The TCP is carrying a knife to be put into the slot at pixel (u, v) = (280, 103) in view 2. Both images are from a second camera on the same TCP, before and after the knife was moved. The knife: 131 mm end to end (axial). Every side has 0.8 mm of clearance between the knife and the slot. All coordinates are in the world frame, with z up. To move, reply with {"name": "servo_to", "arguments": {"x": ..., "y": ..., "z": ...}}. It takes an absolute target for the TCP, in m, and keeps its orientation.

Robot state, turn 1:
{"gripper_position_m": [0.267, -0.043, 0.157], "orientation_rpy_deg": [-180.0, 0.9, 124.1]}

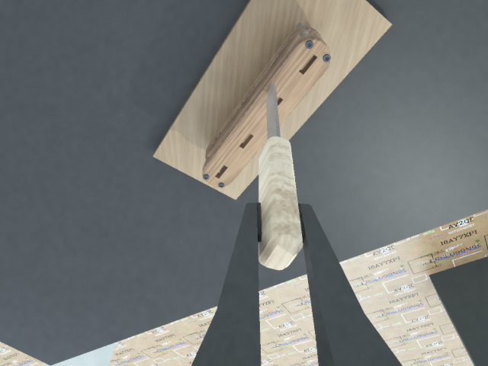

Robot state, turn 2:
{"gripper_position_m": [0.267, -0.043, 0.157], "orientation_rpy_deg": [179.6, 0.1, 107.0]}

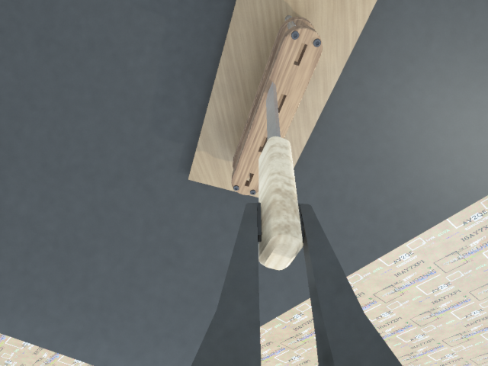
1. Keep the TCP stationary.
{"name": "servo_to", "arguments": {"x": 0.267, "y": -0.043, "z": 0.157}}

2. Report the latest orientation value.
[179.6, 0.1, 107.0]
